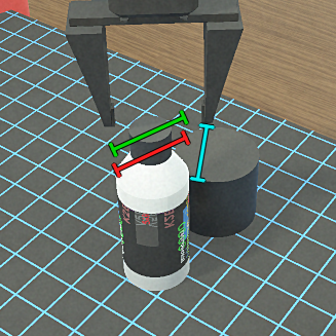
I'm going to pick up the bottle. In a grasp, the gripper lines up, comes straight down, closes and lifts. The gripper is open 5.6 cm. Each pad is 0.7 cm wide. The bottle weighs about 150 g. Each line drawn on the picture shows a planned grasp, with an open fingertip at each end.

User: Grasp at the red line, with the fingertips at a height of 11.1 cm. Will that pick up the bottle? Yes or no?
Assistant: Yes
